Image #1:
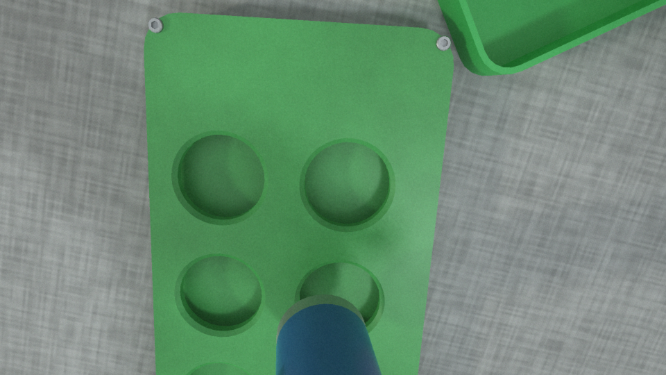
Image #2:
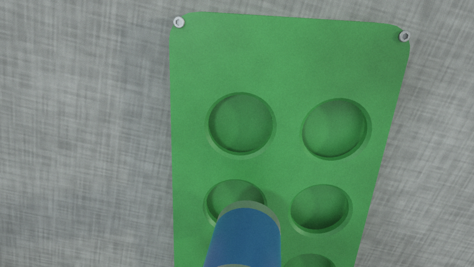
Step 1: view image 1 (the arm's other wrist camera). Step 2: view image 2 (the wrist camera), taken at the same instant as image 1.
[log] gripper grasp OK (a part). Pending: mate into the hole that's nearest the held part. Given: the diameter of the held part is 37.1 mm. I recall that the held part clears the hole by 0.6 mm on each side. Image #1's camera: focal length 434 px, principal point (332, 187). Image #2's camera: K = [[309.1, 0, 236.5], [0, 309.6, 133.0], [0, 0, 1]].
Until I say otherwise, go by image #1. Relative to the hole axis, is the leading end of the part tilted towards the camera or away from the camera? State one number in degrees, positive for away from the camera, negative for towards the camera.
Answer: -2
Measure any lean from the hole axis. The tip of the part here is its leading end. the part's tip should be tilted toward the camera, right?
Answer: no
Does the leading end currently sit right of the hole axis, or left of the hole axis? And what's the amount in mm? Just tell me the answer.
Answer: Left, 8.1 mm
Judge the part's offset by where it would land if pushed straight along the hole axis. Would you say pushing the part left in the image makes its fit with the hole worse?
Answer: Yes
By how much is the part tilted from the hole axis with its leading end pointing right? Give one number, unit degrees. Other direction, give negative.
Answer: -6
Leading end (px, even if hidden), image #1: (321, 331)
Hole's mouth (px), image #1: (339, 302)
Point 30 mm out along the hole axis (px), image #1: (340, 338)
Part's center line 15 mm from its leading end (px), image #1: (324, 354)
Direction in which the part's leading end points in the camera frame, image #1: [-0.11, -0.26, 0.96]
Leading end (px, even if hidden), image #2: (248, 226)
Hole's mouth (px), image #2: (235, 207)
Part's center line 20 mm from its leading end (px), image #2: (245, 249)
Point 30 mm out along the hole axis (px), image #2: (234, 239)
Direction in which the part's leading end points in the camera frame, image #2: [0.12, -0.34, 0.93]
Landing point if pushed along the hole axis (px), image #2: (247, 204)
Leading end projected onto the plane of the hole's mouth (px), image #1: (322, 306)
